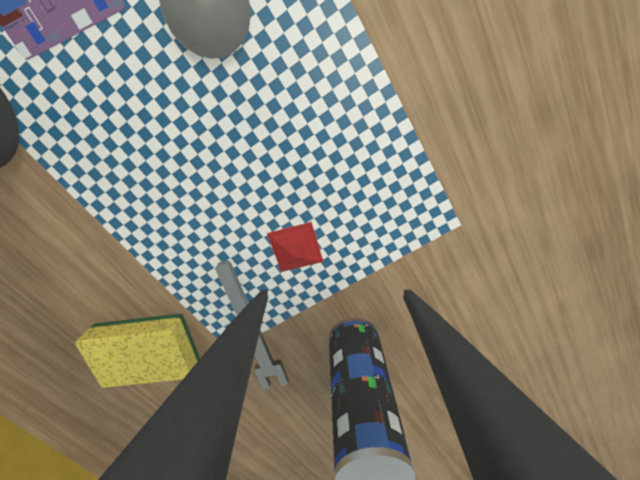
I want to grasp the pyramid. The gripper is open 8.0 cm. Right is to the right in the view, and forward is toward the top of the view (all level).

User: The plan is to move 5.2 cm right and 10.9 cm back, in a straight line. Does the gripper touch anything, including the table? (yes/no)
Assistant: yes

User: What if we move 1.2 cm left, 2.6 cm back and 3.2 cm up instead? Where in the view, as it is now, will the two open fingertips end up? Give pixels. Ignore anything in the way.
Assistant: [239, 369] and [391, 369]

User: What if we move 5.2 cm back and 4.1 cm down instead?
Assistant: [280, 319] and [382, 319]
